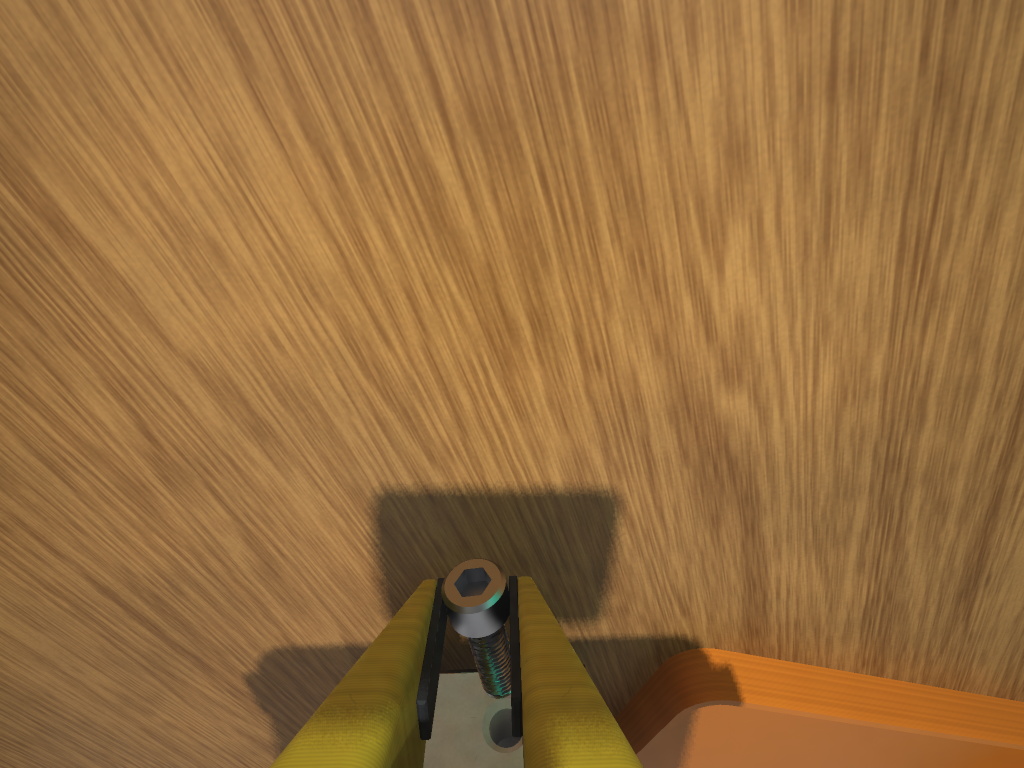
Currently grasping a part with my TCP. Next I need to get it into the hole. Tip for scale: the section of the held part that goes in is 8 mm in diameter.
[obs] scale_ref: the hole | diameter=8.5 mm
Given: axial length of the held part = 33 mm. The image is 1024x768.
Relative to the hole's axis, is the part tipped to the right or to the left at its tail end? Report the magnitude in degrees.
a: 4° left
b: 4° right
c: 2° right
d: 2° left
a

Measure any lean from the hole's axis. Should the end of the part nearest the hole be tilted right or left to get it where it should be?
left

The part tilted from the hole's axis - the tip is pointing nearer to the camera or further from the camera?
nearer

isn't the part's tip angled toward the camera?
yes
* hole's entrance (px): x=506, y=724
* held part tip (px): x=500, y=681
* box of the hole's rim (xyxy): [488, 705, 523, 744]
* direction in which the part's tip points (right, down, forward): [0.15, 0.86, 0.48]
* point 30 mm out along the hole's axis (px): x=496, y=658
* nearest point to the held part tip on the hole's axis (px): x=500, y=681
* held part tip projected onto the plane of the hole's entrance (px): x=506, y=724
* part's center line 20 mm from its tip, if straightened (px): x=492, y=629
